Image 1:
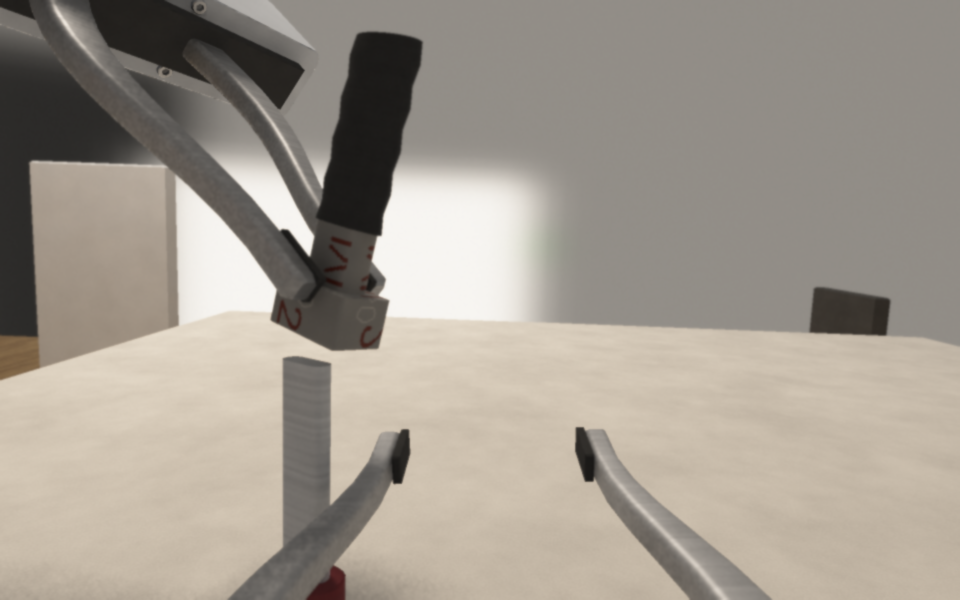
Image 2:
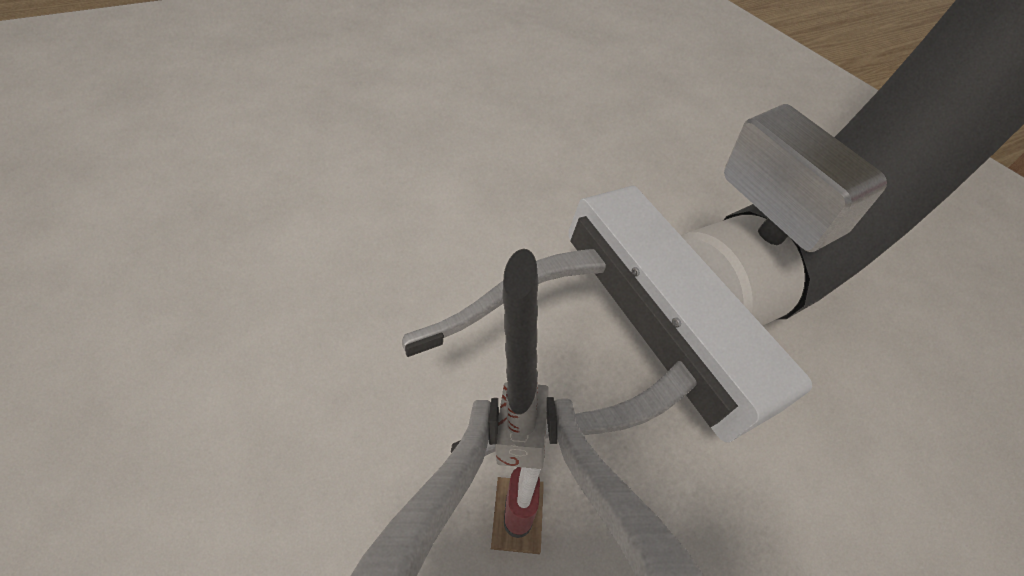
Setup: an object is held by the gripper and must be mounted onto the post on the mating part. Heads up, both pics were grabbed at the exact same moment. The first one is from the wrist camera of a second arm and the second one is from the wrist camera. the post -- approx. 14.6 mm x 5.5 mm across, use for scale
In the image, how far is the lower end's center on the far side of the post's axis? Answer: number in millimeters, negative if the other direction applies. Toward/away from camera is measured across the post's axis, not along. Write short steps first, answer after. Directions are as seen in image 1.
Image 1: lower end at (324, 334), post at (306, 361)
Image 2: lower end at (523, 435), post at (537, 442)
Let g be the gap along the axis, d the offset away from image 1's camera, and s the offset to the right in image 1
s ≈ 4.1 mm
In image 1 it looks 6.4 mm out along the axis: 0.98 g + 0.22 d = 6.4
In image 2 it looks 1.1 mm out along the axis: 0.38 g - 0.8 d + 0.45 s = 1.1
Solving: g = 5.7 mm, d = 3.6 mm
Answer: 3.6

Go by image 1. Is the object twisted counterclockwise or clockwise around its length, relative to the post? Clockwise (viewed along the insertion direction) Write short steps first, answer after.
Across its lower end, its midline runs from (298, 335) to (347, 334)
Matched to the post, that would run from (299, 335) to (346, 334)
So it's rolled about 2° clockwise
Answer: clockwise

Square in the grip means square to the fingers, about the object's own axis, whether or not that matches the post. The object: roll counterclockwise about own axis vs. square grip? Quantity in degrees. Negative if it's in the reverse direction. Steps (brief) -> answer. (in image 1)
Across its lower end, its midline runs from (298, 335) to (347, 334)
Square in the fingers, that would run from (300, 336) to (345, 333)
So it's rolled about 7° clockwise
Answer: -7

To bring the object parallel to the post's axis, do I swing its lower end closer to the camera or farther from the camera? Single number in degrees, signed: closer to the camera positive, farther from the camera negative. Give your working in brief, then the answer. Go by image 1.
If it were straight, the object would be seen about 80° from end-on
It's seen about 76° from end-on
Its tail end leans 80 - 76 = 4° closer to the camera, so its lower end points farther from the camera
Answer: 4
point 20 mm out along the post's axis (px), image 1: (306, 278)
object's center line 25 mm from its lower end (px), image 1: (345, 236)
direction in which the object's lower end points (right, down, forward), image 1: [-0.24, 0.96, 0.13]
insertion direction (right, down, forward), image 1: [-0.04, 0.99, 0.12]
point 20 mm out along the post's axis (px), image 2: (543, 419)
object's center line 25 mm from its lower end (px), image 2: (522, 389)
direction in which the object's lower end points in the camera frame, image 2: [0.02, 0.76, 0.65]
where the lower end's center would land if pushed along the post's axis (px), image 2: (521, 441)
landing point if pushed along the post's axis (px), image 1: (323, 357)
